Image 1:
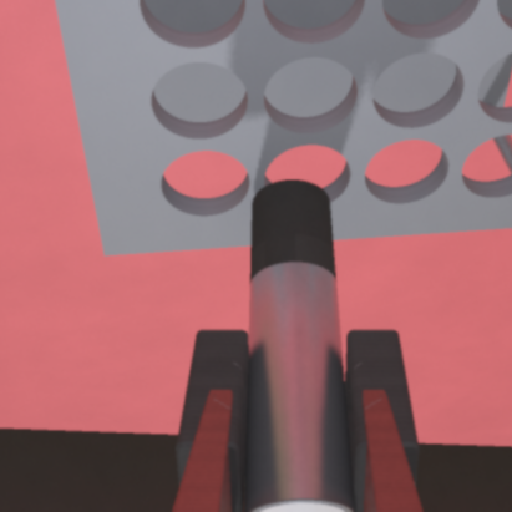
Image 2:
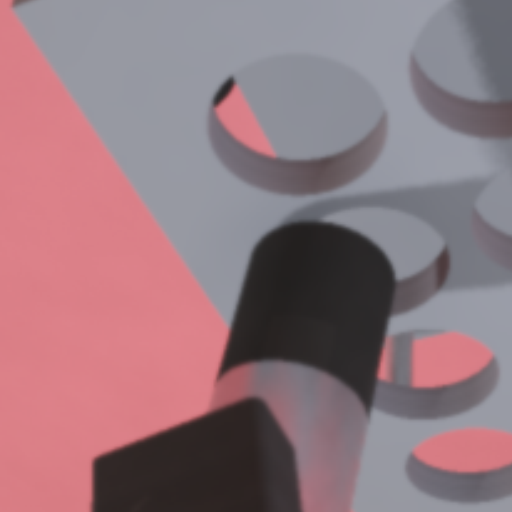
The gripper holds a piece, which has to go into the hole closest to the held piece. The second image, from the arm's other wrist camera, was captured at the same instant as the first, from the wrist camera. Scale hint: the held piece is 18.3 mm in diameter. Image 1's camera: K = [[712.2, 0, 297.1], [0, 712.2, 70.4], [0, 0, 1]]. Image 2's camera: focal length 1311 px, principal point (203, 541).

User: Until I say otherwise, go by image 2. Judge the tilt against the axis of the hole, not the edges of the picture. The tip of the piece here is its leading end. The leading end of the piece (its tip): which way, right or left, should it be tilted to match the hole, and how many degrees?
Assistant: Left, 8°

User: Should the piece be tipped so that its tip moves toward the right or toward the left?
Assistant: Its tip should move toward the left.

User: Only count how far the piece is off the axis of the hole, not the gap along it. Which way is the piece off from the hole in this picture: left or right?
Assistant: left

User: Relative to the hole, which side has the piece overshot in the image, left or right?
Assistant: Left

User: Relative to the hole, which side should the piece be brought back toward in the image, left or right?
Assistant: Right

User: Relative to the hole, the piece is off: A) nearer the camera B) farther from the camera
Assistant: A

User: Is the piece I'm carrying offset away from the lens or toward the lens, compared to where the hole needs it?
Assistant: It's offset toward the lens.
